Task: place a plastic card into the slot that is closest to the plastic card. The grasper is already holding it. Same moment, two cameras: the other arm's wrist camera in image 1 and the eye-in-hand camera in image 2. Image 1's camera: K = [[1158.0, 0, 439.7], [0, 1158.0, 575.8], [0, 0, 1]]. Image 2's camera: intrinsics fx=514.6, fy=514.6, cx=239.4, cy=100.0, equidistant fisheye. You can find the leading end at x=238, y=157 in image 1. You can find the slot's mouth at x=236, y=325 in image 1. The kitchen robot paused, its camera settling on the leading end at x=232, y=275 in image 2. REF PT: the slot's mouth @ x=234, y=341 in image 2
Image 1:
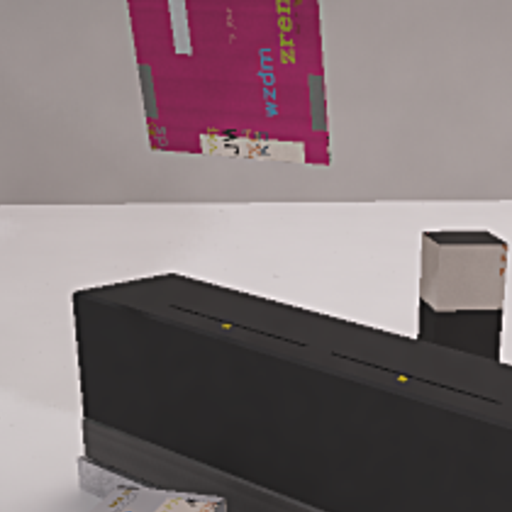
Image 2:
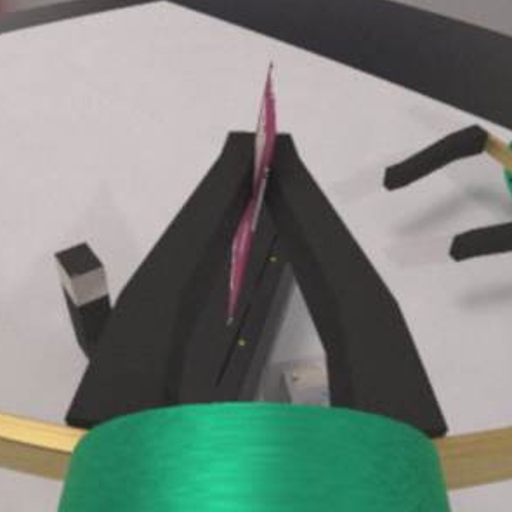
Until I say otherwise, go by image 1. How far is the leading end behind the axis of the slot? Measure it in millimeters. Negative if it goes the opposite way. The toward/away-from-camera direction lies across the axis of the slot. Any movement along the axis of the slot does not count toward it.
1
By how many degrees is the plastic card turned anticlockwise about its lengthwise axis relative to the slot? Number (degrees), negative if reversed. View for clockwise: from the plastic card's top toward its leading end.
15
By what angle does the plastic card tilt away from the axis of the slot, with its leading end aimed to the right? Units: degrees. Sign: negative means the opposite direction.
5
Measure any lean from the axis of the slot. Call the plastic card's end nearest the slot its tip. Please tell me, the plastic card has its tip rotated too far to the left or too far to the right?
Too far to the right.
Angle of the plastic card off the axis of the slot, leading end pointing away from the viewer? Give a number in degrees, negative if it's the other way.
6
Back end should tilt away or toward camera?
away
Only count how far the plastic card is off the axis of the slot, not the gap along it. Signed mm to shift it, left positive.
2 mm
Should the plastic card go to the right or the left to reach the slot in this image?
The left
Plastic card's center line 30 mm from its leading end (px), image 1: x=223, y=31
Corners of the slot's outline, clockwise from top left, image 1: x=170, y=306, x=174, y=306, x=306, y=345, x=303, y=346
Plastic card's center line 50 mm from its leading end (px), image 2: x=254, y=180
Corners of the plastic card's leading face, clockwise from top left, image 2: x=234, y=235, x=236, y=235, x=230, y=322, x=228, y=322
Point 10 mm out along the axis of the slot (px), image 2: x=235, y=328
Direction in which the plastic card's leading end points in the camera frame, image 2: [-0.16, 0.88, 0.45]
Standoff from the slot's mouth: 44 mm
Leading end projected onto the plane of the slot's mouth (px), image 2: x=230, y=339
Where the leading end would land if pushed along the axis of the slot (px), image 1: x=242, y=324
